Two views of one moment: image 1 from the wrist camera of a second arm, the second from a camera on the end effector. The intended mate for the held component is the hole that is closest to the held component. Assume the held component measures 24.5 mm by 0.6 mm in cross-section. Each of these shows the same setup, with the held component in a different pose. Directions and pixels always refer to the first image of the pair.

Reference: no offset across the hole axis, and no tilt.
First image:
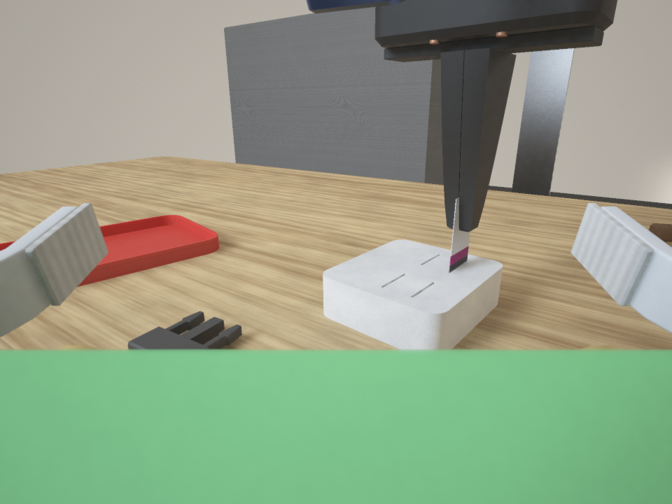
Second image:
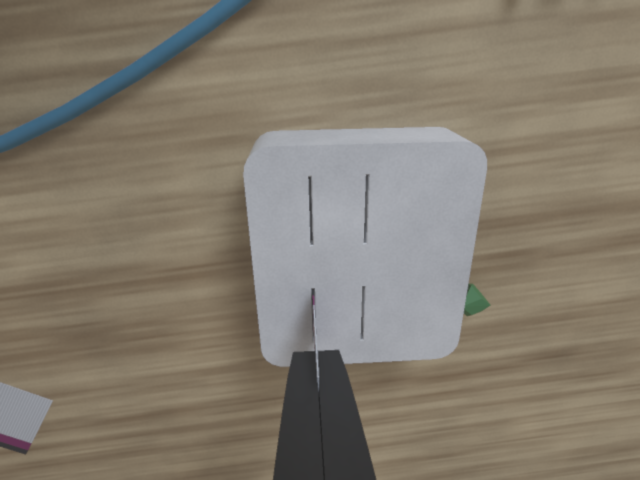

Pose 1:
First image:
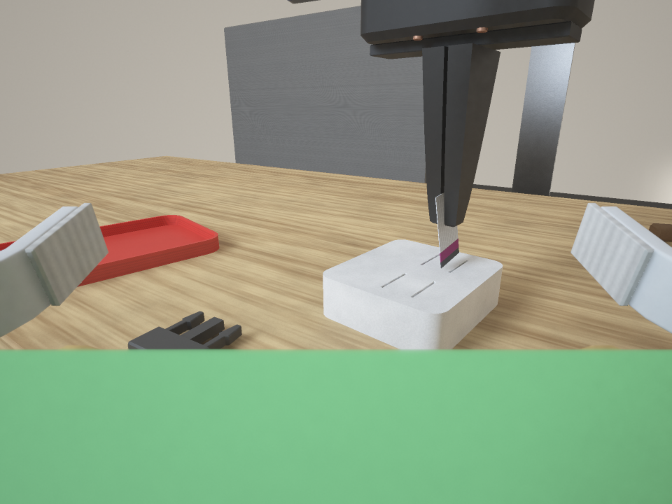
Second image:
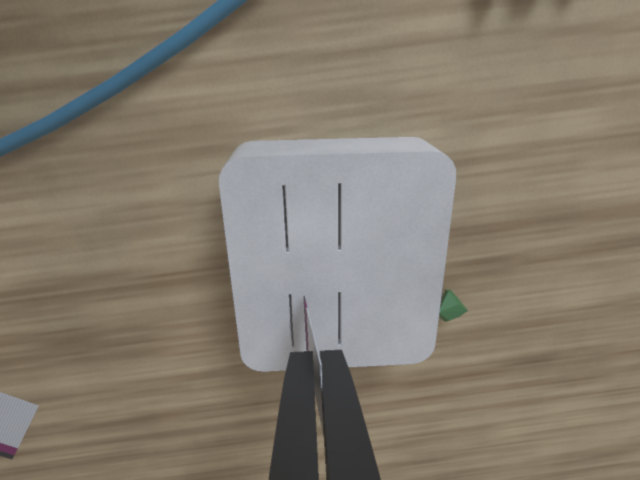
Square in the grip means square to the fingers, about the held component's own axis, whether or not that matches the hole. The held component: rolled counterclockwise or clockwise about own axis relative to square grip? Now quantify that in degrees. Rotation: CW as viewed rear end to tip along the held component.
0.8 degrees counterclockwise
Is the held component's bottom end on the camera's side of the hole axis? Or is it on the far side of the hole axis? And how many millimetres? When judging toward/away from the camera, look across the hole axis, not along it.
2 mm to the far side
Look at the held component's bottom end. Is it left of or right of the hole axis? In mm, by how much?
5 mm left
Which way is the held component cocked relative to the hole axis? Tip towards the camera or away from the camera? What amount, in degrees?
4.5 degrees away
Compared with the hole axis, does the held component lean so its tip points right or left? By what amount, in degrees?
8.0 degrees right
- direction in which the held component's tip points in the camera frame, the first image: [0.16, 0.92, 0.36]
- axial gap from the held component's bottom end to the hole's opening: 3 mm
